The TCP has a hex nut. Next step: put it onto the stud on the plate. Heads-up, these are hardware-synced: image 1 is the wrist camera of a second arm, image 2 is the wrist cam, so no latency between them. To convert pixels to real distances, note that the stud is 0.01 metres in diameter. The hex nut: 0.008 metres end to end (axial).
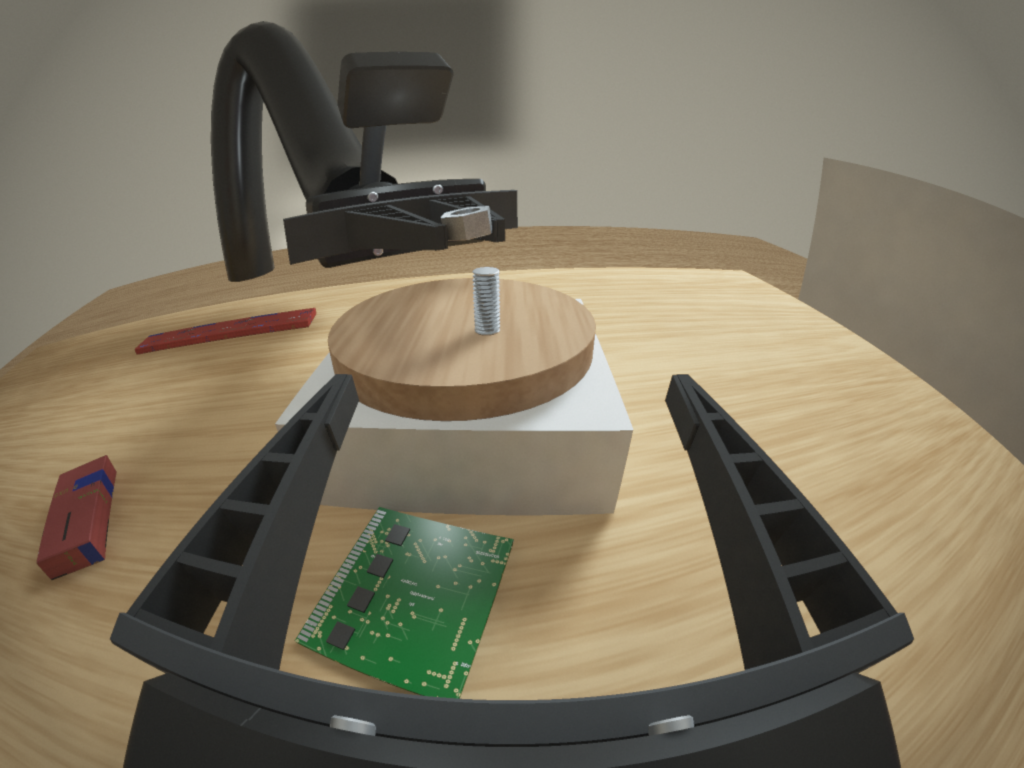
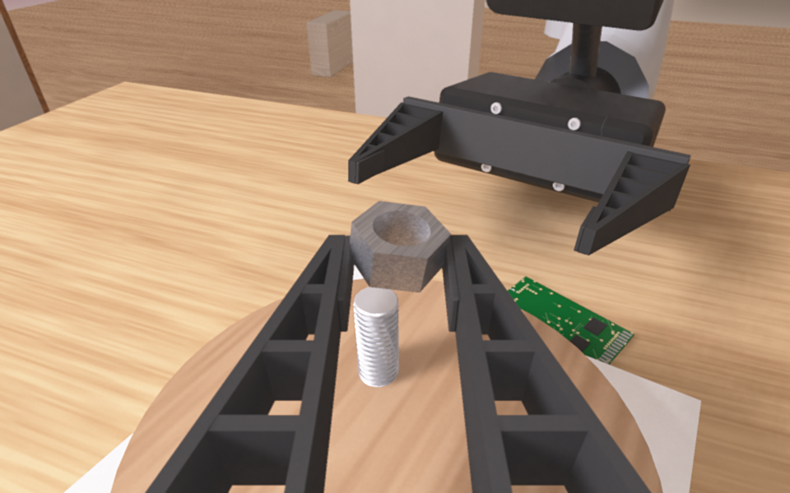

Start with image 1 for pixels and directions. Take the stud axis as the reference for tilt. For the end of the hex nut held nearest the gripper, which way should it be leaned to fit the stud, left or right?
right

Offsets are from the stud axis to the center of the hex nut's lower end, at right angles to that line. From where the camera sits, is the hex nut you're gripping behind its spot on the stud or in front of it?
Behind

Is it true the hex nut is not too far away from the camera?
No

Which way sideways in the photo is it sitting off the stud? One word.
left
